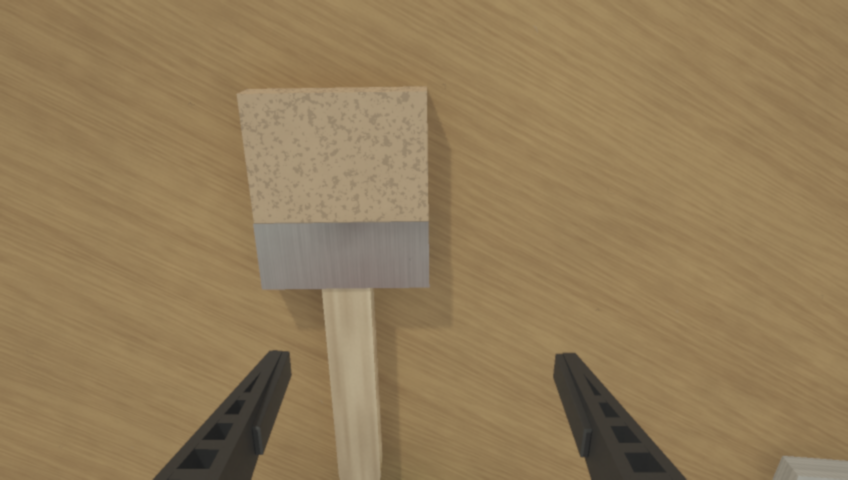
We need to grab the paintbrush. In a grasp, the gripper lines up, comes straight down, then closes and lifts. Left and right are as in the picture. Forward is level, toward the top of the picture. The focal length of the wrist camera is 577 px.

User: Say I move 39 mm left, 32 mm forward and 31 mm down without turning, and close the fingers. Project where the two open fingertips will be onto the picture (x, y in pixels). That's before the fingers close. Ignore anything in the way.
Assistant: (176, 217) and (415, 219)

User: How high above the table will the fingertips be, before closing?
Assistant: 37 mm

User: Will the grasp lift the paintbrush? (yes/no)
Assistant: no
